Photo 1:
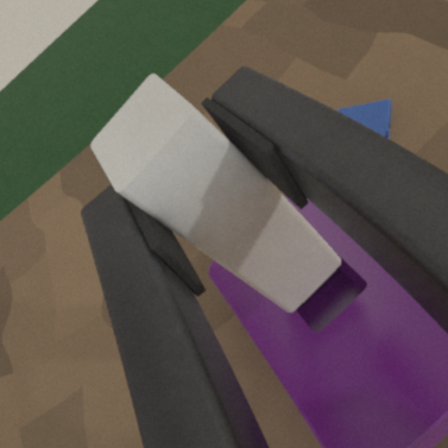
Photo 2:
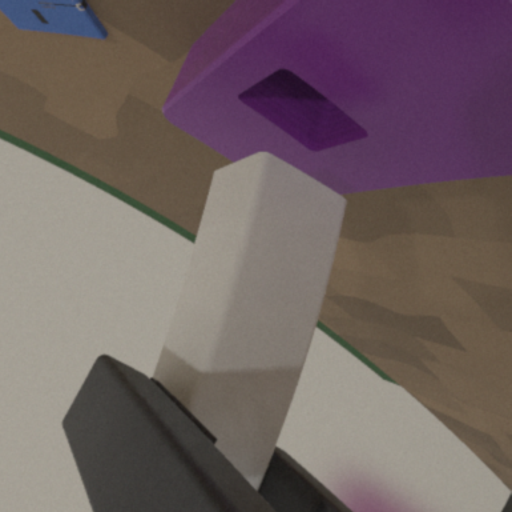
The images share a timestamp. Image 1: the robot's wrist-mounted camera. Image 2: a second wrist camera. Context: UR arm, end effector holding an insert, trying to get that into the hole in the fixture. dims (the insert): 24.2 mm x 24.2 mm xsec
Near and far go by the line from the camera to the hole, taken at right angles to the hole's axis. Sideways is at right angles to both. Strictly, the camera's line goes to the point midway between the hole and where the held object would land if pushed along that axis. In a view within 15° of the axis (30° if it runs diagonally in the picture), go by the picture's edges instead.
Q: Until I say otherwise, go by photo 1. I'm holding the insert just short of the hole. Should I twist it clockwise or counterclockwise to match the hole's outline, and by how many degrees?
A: Counterclockwise, 3 degrees.

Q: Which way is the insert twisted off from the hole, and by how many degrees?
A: Clockwise, 3°

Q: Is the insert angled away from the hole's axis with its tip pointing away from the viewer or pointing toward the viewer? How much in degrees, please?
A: Away, 5 deg

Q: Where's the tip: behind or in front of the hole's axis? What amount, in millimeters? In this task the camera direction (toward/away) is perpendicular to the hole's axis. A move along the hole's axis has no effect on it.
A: Behind, 2.8 mm

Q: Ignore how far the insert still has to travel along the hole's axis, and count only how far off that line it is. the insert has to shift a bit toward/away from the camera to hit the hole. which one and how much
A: toward, 2.8 mm

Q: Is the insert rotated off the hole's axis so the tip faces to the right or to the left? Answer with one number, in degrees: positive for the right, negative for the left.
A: 7

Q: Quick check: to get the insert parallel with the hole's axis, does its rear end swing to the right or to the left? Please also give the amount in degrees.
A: Right, 7 deg

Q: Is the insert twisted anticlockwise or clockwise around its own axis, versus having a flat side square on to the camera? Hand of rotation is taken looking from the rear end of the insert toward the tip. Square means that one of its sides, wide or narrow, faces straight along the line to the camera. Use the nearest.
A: Clockwise
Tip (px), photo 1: [297, 265]
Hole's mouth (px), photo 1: [324, 289]
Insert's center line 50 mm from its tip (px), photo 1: [223, 200]
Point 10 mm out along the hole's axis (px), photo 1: [316, 275]
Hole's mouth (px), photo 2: [300, 113]
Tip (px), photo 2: [278, 185]
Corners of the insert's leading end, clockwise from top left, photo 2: [211, 172], [264, 150], [350, 201], [289, 212]
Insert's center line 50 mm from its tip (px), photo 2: [218, 393]
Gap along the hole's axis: 17.7 mm
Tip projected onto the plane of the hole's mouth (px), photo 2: [303, 124]
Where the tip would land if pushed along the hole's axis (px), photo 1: [312, 289]

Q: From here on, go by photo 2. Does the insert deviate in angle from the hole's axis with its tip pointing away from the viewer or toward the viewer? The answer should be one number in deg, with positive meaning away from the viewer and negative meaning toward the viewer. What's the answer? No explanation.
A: 0
